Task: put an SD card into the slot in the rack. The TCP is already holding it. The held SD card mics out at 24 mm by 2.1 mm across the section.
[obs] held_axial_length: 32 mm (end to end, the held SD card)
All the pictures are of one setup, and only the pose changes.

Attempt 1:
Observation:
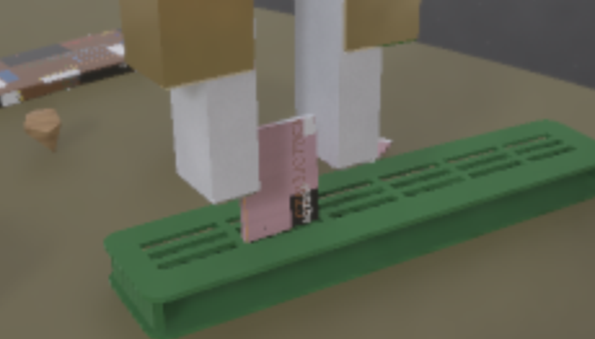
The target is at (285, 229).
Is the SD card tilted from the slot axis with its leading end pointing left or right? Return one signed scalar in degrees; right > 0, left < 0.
2.0

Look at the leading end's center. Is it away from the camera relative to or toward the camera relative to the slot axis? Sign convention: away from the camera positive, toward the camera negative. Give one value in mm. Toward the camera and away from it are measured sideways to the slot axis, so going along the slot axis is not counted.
-12

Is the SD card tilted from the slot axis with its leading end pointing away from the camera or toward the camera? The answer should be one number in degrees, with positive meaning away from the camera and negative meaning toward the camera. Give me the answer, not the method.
-1.6
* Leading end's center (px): (281, 229)
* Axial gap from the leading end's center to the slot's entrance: 7 mm

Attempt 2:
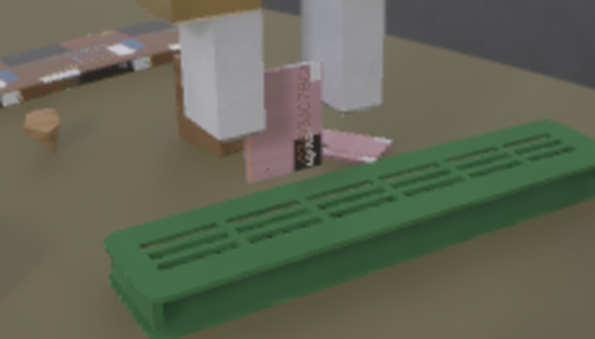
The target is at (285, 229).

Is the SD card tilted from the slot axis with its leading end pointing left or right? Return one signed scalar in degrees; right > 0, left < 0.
0.0

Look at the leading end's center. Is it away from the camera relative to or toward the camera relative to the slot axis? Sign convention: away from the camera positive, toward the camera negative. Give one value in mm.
0

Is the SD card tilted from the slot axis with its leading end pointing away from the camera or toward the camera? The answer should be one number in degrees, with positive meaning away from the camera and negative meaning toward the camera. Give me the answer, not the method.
0.0
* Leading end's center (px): (284, 173)
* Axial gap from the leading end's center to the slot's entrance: 19 mm

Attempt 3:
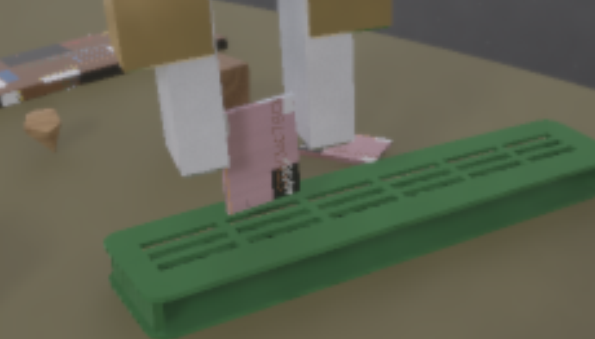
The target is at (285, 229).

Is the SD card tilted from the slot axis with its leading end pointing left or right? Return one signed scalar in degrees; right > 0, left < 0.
2.8

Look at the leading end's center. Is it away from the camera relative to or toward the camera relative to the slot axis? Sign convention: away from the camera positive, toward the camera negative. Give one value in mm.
3

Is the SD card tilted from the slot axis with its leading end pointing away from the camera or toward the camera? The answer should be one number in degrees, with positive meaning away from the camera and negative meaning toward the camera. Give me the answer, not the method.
2.8
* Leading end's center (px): (264, 201)
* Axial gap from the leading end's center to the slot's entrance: 8 mm

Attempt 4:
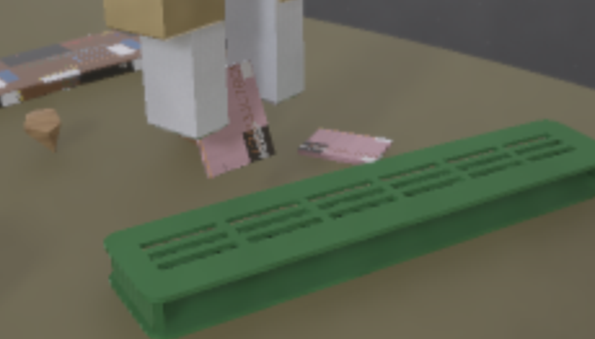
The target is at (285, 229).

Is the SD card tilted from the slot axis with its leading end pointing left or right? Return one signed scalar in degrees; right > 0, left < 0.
13.3

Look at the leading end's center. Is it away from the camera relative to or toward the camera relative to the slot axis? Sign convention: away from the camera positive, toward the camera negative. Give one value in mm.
26

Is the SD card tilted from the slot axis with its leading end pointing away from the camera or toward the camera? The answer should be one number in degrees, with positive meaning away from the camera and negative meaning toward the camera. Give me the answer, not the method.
-13.8
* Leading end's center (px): (242, 165)
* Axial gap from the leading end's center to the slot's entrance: 10 mm
